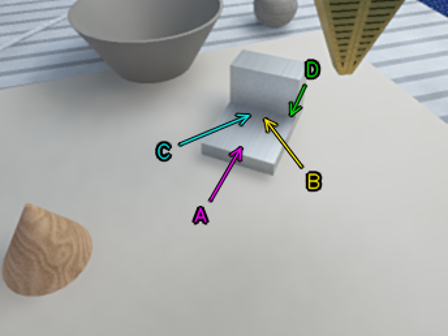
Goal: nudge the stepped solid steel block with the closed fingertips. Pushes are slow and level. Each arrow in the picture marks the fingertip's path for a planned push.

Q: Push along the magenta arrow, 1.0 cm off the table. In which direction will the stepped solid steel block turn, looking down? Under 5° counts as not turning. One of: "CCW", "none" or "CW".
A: none
